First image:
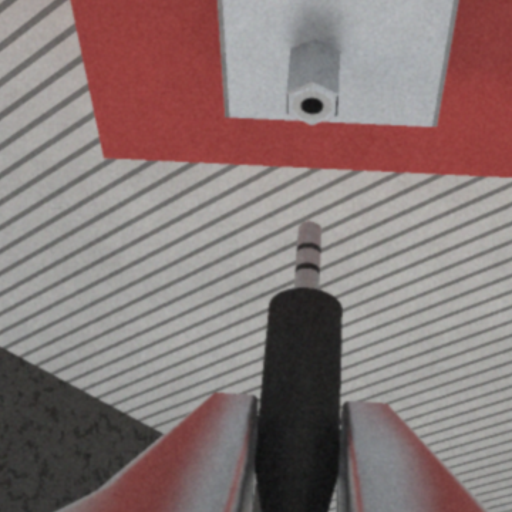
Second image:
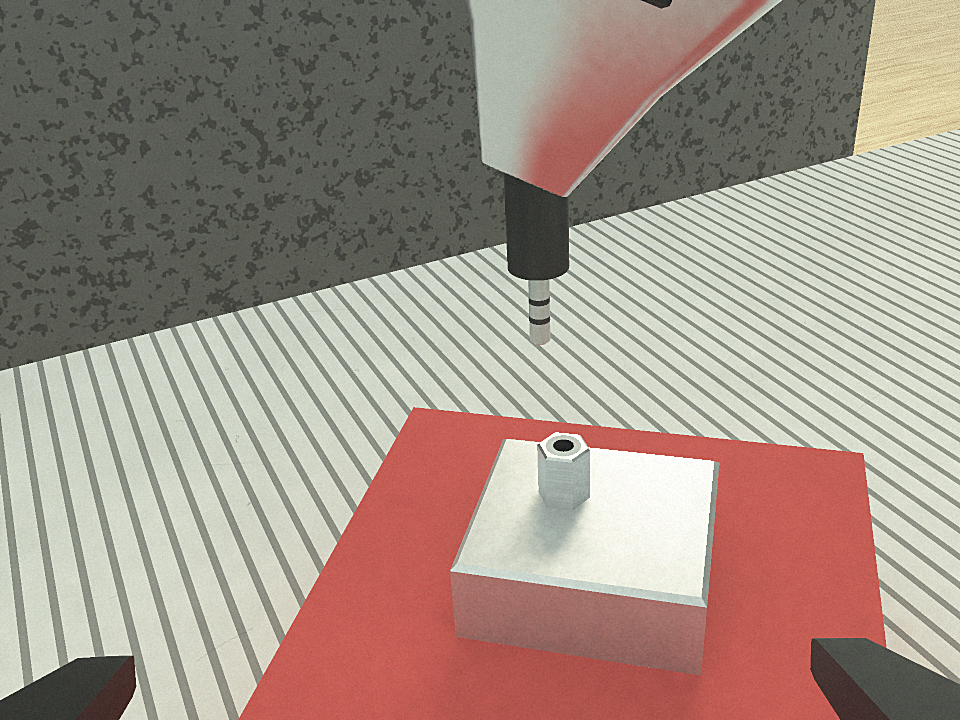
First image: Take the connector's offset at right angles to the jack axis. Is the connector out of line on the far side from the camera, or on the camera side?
On the far side from the camera, 3.6 mm.
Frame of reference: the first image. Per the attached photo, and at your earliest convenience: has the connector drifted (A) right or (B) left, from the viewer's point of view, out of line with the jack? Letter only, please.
A
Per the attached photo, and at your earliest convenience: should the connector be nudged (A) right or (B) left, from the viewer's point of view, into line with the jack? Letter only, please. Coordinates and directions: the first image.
B
